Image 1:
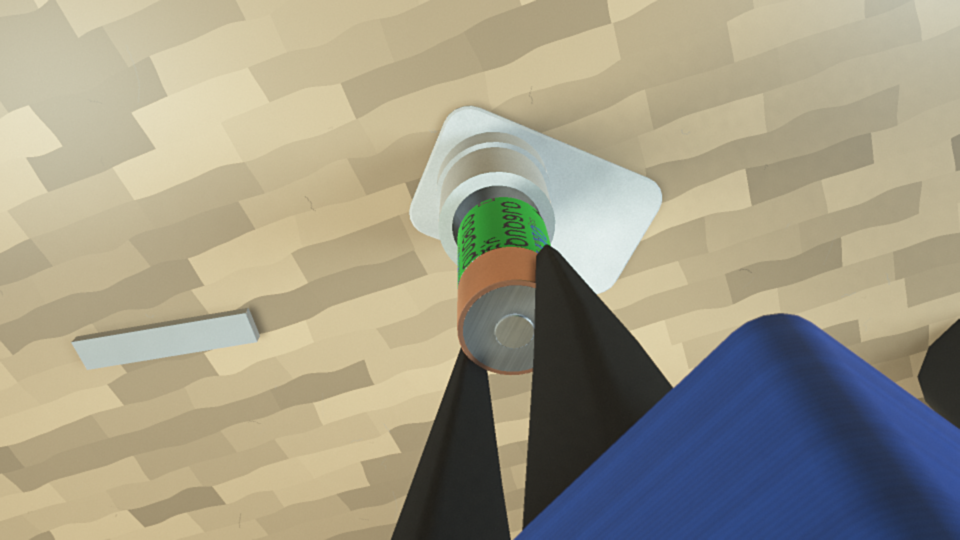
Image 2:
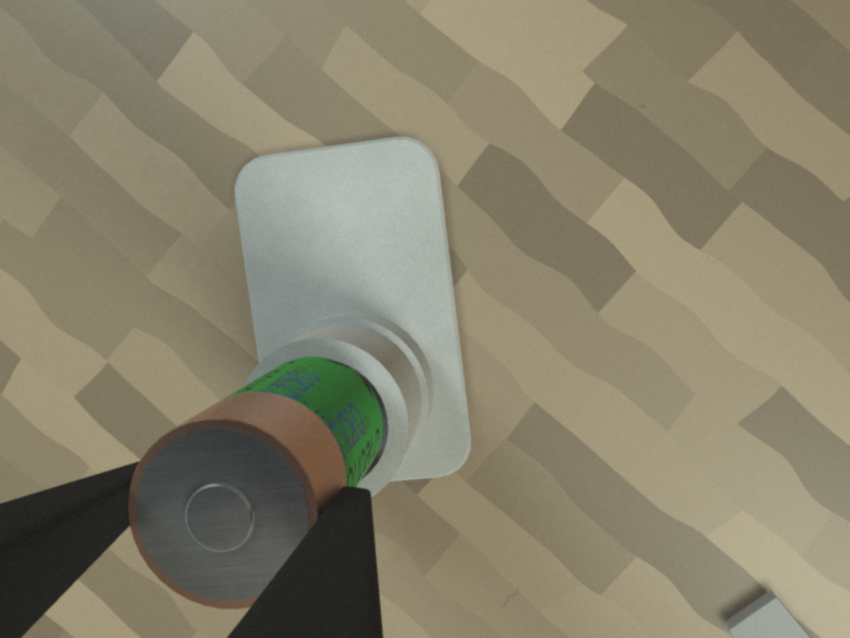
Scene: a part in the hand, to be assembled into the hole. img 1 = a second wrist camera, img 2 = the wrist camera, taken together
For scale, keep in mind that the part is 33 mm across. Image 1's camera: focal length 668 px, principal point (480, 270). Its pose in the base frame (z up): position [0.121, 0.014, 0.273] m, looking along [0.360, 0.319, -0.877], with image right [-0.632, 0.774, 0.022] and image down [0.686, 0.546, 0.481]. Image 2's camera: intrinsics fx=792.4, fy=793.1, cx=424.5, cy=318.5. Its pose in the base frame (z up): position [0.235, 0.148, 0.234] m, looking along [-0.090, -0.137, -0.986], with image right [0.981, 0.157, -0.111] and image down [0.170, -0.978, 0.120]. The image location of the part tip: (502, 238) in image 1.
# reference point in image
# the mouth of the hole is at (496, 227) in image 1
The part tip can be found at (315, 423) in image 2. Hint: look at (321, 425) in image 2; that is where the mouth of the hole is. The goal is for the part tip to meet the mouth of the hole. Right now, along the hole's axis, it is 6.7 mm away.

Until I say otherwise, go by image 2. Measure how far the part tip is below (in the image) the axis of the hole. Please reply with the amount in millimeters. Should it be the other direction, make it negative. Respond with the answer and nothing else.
-2.2
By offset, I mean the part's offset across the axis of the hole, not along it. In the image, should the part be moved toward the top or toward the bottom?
Bottom
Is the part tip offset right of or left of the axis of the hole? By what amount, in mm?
Right, 0.2 mm
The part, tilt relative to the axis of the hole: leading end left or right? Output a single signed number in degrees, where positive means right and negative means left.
0
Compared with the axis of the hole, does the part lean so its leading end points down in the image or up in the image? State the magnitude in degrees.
0°
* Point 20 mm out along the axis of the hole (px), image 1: (499, 251)
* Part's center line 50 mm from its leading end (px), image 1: (511, 309)
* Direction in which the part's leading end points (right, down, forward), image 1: [-0.03, -0.48, 0.88]
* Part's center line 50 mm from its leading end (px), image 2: (244, 493)
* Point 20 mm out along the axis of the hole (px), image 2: (300, 447)
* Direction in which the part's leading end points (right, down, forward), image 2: [0.12, -0.12, 0.99]
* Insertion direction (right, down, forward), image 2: [0.11, -0.12, 0.99]
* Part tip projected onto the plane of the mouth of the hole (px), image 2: (322, 417)
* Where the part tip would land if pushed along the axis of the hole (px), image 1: (501, 230)
